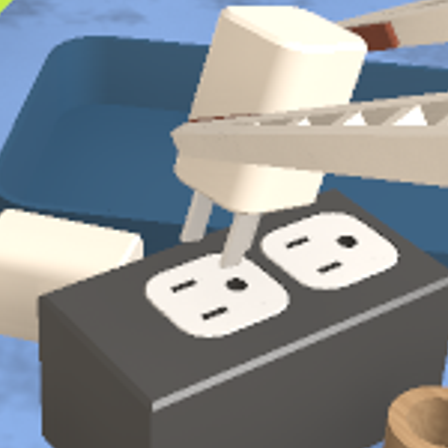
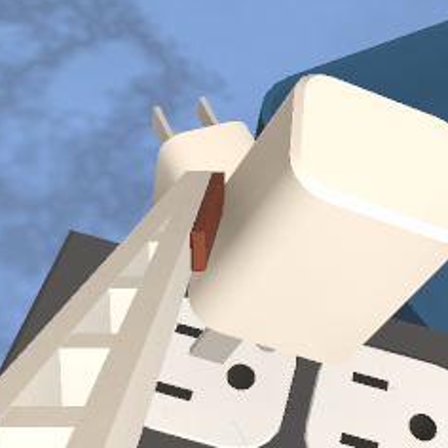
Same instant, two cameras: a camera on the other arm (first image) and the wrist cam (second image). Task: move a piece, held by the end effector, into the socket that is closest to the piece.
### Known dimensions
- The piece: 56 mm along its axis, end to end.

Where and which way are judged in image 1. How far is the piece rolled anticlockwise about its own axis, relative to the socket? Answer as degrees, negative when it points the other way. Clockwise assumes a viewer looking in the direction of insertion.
10

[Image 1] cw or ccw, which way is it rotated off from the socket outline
ccw

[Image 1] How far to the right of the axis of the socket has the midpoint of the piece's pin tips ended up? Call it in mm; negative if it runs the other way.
1

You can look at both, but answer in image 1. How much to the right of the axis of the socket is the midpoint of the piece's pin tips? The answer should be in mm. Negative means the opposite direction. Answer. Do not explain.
1

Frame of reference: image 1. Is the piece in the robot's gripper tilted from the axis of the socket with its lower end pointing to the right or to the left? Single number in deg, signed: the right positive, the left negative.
-13

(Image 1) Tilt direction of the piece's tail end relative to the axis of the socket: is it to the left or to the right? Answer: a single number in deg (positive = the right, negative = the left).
13

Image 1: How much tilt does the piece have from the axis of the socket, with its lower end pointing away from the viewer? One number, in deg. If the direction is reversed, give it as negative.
-11

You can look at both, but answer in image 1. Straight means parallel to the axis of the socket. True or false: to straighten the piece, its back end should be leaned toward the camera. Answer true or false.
true

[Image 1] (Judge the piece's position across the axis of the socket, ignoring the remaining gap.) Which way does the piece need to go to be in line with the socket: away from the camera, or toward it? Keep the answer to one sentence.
It needs to go toward the camera.

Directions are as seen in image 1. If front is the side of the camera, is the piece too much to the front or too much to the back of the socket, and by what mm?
Too much to the back, 3 mm.
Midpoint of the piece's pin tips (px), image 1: (223, 250)
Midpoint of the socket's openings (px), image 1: (216, 292)
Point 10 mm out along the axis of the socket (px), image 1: (218, 258)
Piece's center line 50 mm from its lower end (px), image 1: (288, 50)
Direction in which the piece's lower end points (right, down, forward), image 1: [-0.27, 0.86, 0.43]
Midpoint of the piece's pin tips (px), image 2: (235, 332)
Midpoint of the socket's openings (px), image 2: (210, 368)
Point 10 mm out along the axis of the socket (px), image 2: (216, 336)
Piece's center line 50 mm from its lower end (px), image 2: (368, 174)
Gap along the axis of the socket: 10 mm
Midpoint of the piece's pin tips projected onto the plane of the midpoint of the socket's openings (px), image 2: (228, 363)
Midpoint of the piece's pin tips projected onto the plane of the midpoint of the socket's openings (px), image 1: (221, 284)

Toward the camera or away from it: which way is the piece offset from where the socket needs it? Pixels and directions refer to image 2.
Away

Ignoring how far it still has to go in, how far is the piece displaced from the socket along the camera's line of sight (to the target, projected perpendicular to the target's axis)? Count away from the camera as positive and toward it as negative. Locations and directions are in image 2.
+2 mm
